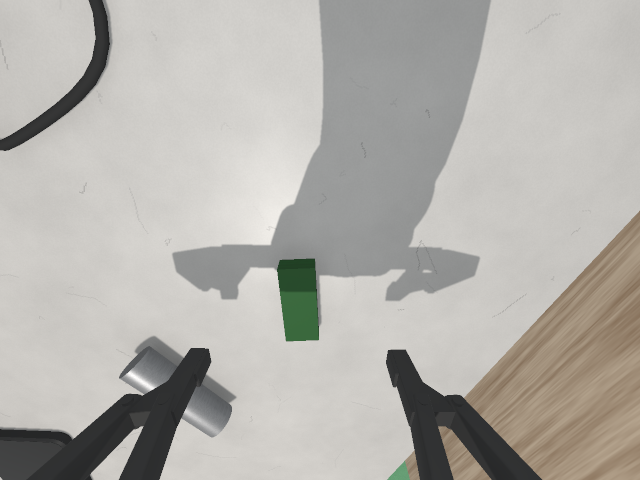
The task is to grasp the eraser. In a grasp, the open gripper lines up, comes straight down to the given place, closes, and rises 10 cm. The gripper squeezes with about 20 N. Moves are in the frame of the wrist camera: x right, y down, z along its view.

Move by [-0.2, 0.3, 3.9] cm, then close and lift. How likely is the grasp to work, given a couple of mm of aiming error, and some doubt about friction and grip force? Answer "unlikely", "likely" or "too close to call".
too close to call
